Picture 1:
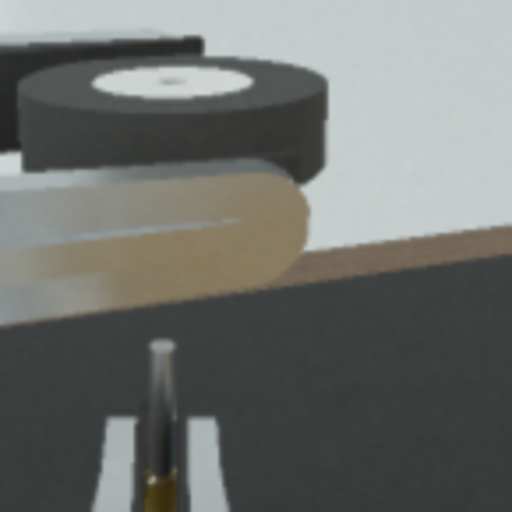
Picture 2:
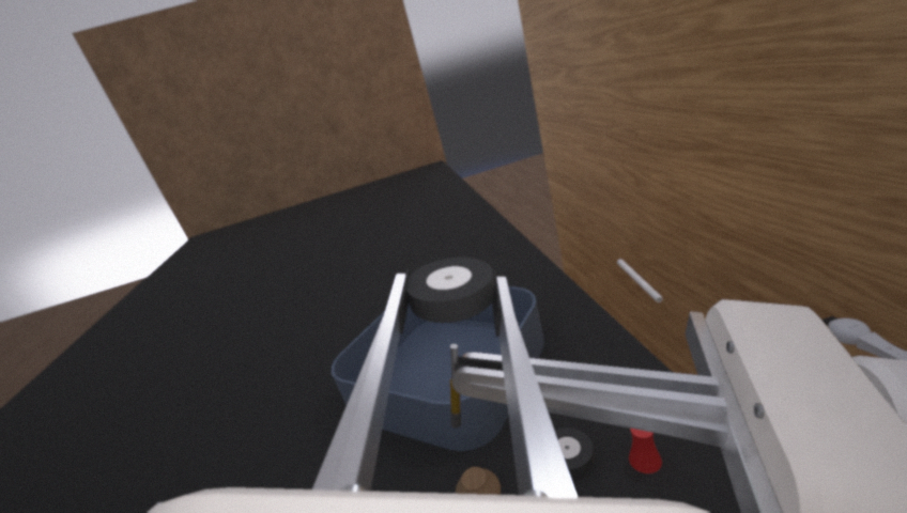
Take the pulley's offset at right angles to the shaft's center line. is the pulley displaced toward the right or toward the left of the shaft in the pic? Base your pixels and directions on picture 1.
toward the right
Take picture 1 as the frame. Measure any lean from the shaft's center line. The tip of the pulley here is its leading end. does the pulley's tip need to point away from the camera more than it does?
yes
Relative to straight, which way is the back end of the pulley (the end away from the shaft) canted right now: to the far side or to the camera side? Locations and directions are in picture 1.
Far side
